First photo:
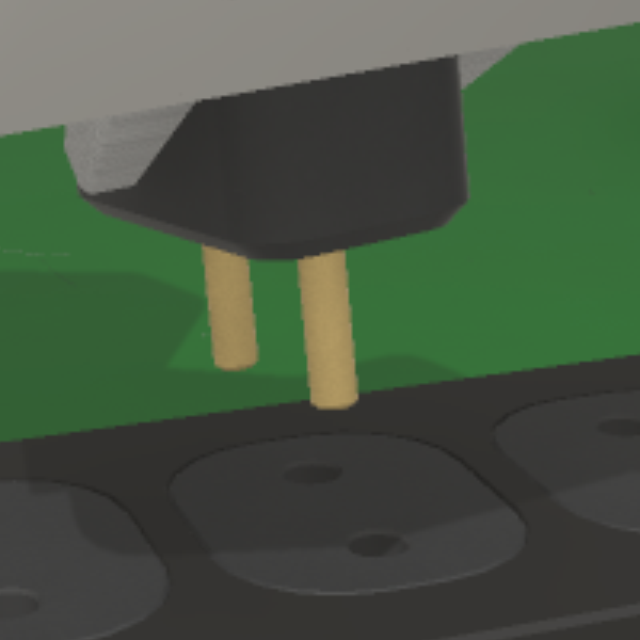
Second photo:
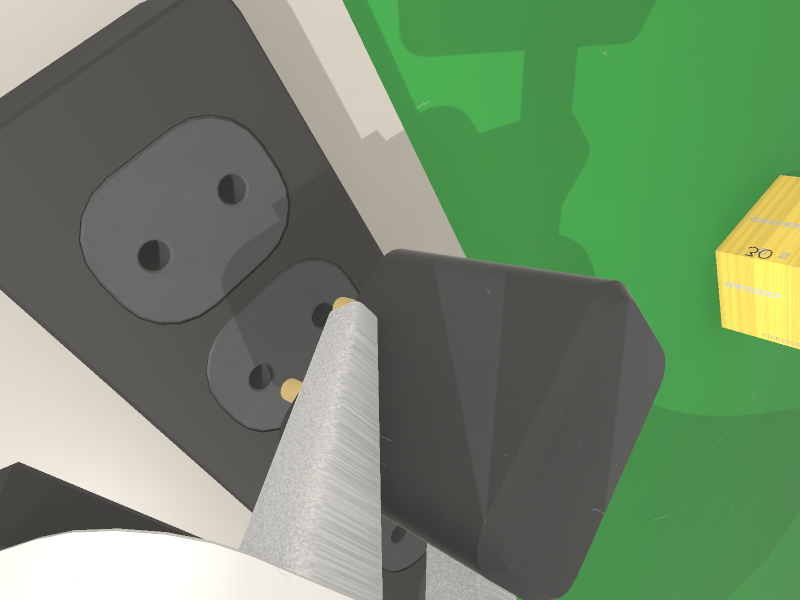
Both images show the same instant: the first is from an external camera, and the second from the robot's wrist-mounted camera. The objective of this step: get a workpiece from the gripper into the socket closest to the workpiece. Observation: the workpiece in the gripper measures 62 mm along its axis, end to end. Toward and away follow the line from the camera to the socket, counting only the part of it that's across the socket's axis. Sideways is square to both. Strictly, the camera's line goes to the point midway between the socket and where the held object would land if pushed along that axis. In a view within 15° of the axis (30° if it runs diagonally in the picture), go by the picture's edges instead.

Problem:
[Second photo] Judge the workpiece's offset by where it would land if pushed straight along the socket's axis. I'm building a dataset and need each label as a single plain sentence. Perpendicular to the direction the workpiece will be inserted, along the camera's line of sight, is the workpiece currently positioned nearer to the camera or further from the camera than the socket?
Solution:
It is positioned nearer to the camera.
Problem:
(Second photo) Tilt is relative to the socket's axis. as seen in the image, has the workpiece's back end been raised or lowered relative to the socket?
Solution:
it's been raised.
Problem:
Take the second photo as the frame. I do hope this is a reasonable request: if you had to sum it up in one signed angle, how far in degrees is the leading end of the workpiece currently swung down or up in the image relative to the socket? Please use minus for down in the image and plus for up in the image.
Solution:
-6°
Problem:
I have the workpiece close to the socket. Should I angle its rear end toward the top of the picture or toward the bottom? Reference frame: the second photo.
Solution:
Bottom
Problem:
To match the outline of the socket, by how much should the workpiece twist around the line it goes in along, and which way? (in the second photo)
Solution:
Clockwise, 11°.
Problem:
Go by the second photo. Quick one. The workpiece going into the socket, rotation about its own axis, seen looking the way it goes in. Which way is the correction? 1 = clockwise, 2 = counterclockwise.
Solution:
1
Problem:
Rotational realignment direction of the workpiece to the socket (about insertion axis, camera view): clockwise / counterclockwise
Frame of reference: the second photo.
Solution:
clockwise
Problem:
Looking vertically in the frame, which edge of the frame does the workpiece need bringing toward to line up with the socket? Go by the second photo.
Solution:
The bottom edge
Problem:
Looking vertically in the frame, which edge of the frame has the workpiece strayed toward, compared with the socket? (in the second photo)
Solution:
The top edge
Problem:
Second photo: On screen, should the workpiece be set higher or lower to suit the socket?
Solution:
lower
